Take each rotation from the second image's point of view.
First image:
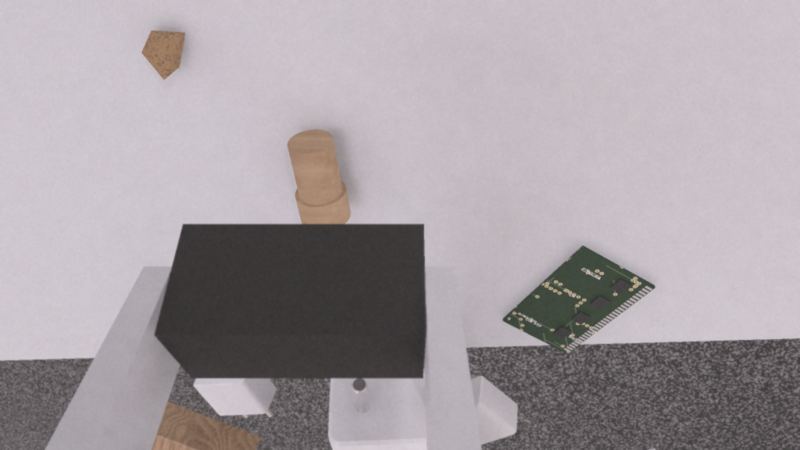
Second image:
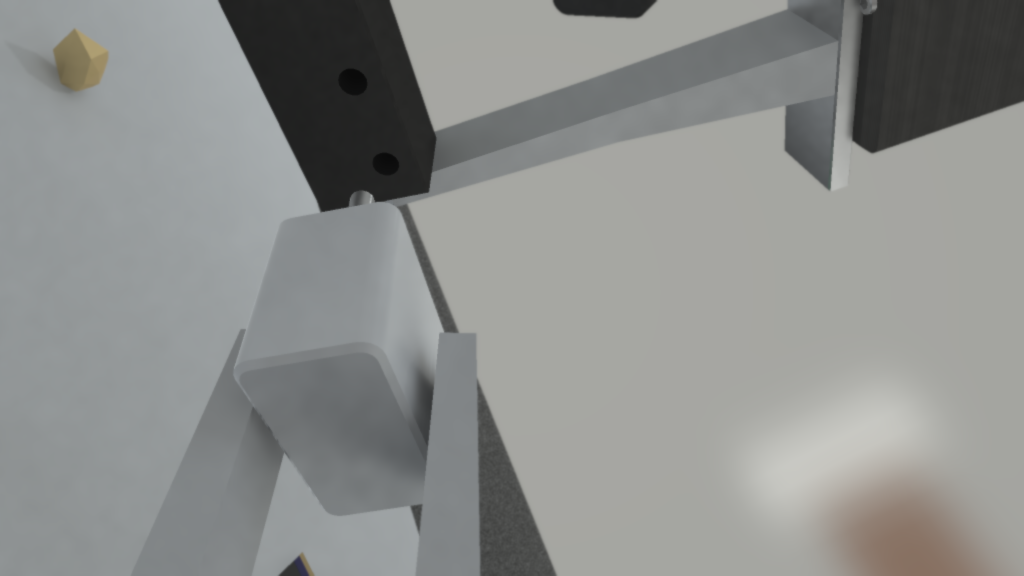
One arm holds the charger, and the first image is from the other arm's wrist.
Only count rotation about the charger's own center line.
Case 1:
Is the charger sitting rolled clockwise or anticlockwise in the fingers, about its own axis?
anticlockwise

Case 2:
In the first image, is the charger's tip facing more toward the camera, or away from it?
toward

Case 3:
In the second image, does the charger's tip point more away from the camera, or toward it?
away
